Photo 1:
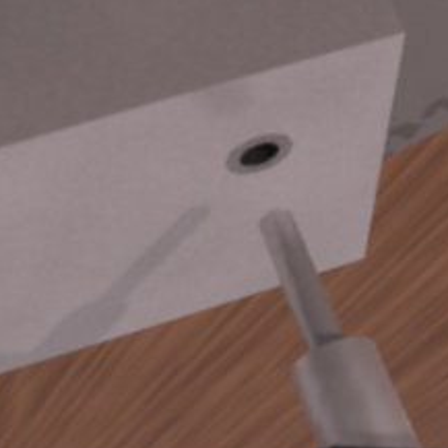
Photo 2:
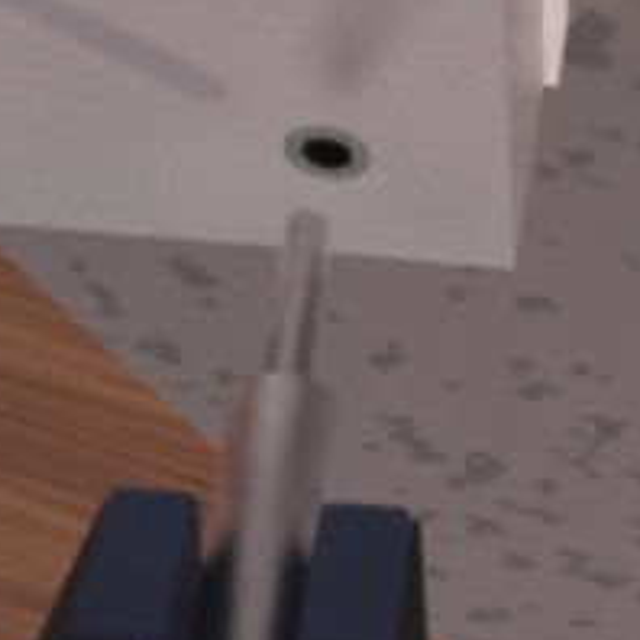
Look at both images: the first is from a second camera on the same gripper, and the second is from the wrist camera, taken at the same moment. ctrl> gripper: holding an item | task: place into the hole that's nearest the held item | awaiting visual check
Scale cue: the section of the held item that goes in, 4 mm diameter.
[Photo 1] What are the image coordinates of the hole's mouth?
(259, 154)

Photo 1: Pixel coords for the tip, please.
(273, 215)

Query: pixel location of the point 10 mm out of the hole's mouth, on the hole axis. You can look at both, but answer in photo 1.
(289, 230)

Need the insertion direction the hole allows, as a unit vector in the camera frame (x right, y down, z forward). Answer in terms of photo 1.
[-0.38, -0.82, 0.43]

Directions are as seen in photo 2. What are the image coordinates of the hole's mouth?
(326, 153)

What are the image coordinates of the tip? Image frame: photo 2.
(308, 218)

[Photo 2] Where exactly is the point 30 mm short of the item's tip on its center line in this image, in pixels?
(267, 538)

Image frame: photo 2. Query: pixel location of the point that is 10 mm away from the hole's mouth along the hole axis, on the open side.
(304, 246)

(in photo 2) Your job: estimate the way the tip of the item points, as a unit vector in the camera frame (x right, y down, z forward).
[0.08, -0.88, 0.46]

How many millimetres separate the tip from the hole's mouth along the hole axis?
7.8 mm

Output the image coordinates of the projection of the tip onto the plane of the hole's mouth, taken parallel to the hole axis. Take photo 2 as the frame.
(326, 146)

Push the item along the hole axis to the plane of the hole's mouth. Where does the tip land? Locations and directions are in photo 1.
(250, 156)

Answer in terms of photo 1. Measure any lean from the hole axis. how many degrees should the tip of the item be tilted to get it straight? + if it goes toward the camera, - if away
+5°

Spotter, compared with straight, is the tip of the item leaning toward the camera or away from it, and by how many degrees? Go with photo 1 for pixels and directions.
Away from the camera, 5°

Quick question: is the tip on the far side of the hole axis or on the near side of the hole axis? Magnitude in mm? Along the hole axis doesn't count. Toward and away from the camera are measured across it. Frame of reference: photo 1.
Near side, 0.2 mm

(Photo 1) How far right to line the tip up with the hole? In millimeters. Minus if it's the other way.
1.0

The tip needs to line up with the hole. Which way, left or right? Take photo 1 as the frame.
Right

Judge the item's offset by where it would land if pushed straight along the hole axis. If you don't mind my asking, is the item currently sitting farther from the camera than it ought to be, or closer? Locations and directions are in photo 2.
closer
